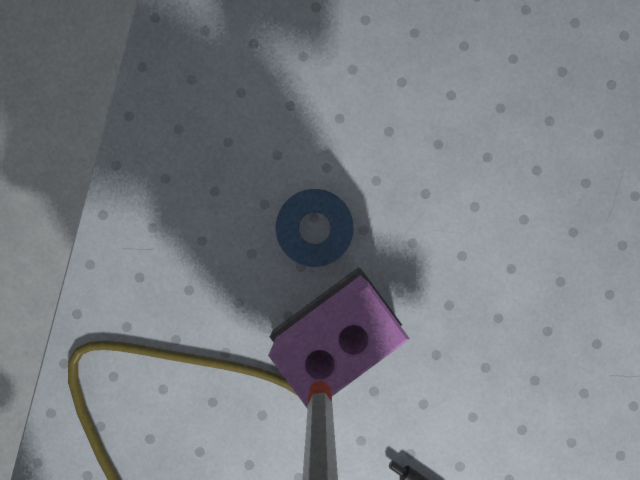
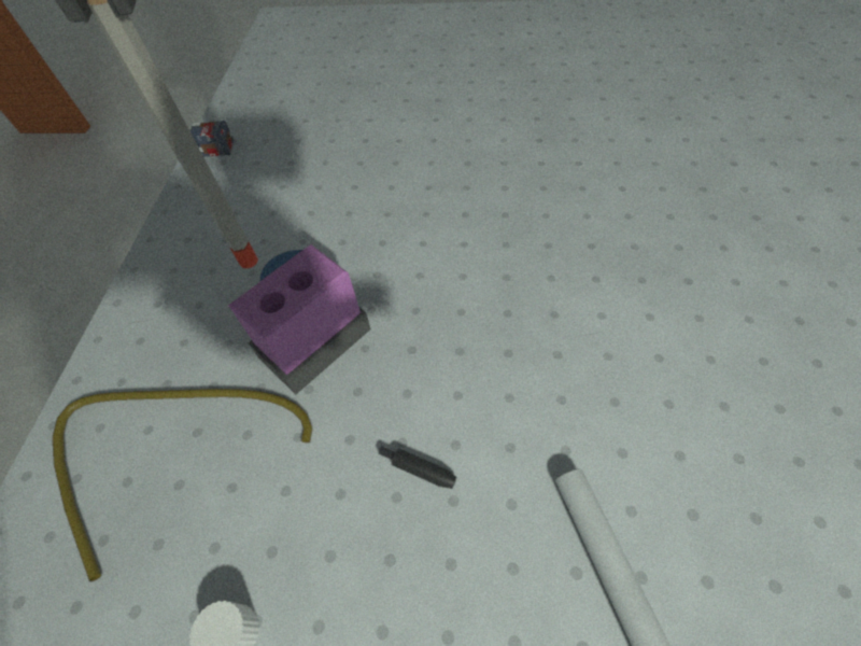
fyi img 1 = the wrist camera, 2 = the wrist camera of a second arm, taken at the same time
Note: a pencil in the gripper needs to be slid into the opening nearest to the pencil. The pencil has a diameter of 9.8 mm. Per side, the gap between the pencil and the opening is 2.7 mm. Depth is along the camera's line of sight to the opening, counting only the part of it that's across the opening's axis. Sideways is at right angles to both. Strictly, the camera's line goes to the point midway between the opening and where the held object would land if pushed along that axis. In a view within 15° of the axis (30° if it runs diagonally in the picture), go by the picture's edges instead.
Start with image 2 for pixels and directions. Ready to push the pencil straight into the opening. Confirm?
Yes. It's lined up and straight, so slide it straight in.
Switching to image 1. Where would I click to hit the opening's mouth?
x=319, y=365
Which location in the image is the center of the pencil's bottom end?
x=320, y=391
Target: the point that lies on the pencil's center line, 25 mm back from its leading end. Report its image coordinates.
x=320, y=413
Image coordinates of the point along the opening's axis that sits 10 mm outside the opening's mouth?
x=319, y=370
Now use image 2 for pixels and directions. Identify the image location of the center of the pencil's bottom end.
x=249, y=262
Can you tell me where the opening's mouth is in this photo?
x=271, y=301
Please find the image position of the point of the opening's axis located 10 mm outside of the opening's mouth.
x=266, y=291
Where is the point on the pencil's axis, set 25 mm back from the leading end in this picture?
x=230, y=228
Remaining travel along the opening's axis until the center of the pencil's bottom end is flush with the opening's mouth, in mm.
36.4 mm
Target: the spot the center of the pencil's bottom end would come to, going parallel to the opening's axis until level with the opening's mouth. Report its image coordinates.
x=271, y=303
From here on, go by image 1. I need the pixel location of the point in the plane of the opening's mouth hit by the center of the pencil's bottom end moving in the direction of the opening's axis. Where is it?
x=319, y=368
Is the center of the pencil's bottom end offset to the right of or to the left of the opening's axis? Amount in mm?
0.1 mm left
